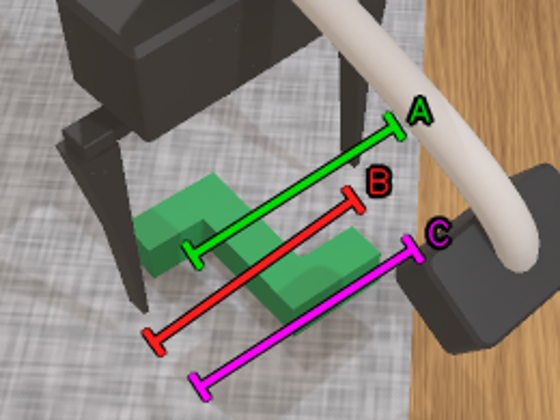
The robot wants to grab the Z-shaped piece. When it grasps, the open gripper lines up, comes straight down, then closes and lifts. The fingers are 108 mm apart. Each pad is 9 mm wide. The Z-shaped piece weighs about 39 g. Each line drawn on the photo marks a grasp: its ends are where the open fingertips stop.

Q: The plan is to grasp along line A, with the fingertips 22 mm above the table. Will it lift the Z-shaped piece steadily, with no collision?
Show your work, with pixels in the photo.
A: Open fingertips: [192, 255] and [394, 126]
Way in: clear.
Between the pads: nothing. They close 4 mm short of it.
Answer: No.
